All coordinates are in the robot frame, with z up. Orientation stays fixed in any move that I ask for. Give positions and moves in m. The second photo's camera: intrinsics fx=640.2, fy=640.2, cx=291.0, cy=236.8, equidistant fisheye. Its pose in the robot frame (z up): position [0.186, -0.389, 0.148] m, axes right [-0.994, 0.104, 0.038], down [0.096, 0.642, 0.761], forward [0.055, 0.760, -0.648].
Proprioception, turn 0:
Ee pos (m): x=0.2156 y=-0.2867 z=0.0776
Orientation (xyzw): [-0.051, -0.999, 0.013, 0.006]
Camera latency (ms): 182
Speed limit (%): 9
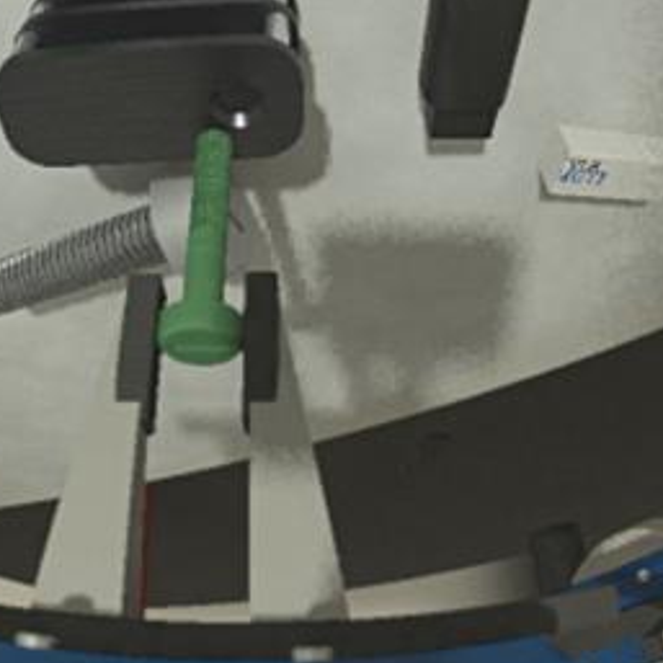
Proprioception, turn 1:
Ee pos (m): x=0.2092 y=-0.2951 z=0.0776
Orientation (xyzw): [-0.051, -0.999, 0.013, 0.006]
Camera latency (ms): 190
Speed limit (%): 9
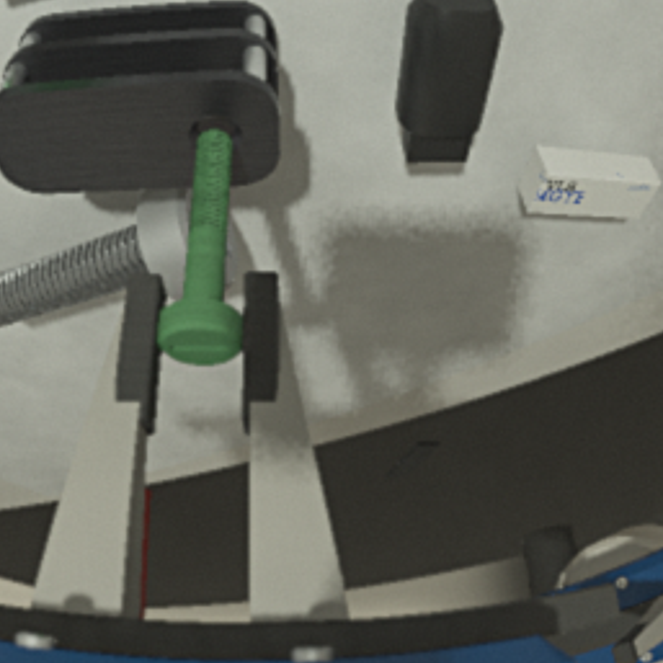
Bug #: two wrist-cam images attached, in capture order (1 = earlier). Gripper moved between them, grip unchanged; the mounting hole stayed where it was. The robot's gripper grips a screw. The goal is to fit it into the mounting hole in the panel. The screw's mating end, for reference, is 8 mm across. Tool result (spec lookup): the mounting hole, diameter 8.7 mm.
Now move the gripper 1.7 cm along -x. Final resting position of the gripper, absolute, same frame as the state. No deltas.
x=0.1922 y=-0.2951 z=0.0776
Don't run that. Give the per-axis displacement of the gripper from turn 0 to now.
x=-0.0064 y=-0.0084 z=0.0000
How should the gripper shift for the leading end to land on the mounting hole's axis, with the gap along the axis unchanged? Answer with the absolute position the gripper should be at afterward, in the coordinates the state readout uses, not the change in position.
x=0.2093 y=-0.2944 z=0.0776
